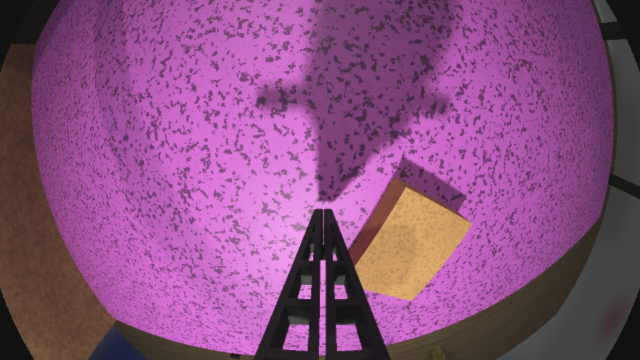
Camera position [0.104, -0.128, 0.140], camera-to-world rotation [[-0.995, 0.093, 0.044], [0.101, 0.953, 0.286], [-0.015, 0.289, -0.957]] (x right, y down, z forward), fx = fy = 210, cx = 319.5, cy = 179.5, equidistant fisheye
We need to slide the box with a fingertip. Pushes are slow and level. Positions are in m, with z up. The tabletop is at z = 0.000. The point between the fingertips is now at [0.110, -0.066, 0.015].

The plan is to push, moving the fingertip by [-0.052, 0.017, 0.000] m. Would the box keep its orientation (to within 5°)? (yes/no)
no

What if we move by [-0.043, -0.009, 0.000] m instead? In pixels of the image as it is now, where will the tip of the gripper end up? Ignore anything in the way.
[387, 196]
